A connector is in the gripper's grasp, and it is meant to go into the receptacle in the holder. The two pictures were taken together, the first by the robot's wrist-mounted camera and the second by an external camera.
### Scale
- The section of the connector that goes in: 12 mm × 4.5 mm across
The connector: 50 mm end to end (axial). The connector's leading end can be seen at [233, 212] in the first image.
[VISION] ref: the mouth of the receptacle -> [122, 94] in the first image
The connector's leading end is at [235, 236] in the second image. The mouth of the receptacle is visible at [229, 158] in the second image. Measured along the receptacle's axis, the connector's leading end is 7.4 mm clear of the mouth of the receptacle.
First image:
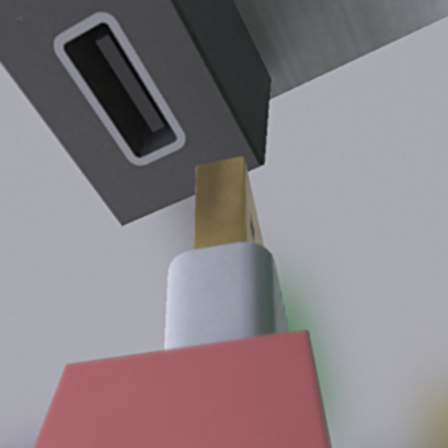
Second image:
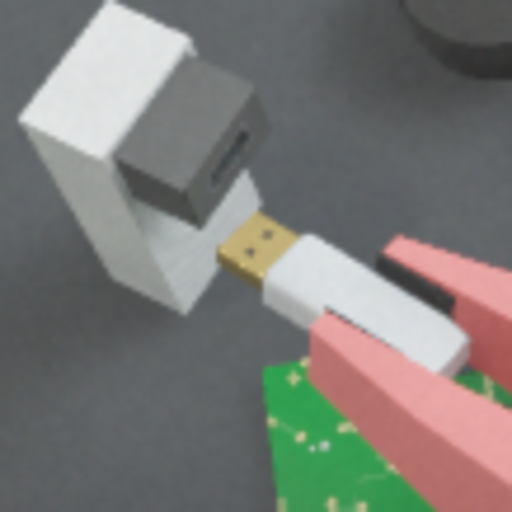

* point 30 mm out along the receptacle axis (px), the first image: [64, 321]
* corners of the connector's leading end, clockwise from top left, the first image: [195, 163], [244, 154], [266, 255], [223, 262]
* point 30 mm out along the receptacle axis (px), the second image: [361, 222]
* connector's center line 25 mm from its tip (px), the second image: [340, 301]
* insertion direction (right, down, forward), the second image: [-0.88, -0.38, 0.28]
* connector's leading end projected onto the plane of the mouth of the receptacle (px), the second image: [203, 221]
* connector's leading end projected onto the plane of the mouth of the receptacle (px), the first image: [237, 165]

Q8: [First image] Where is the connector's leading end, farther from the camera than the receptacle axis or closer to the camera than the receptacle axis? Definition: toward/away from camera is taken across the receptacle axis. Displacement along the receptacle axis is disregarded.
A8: farther

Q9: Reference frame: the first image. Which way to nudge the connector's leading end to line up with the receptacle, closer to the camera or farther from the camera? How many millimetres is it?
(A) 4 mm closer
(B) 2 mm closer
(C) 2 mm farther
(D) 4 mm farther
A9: A

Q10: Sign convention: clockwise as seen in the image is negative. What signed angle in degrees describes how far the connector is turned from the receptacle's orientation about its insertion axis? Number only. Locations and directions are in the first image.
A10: -16

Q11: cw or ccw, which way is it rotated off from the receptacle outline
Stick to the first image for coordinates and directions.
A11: cw

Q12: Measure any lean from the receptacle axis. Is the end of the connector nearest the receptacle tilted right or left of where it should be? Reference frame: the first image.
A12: left

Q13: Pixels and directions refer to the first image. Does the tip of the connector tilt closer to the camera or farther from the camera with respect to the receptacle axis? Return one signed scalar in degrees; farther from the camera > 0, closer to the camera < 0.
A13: -2

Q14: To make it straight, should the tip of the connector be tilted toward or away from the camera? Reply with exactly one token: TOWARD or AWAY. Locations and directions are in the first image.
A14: AWAY
